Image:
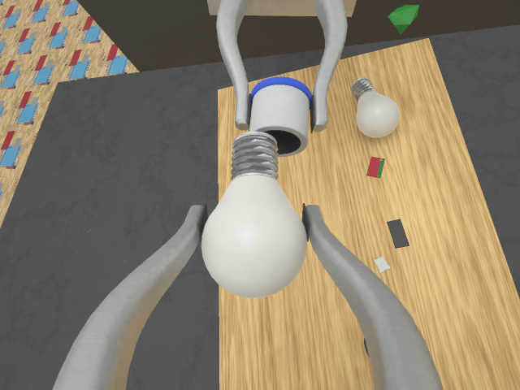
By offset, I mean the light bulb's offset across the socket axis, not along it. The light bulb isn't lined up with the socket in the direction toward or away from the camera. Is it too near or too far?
Too near
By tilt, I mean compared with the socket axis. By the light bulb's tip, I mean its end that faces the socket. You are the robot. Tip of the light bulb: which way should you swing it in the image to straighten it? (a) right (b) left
a
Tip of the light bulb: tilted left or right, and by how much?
Left by 5.3°
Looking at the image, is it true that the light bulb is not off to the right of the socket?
Yes
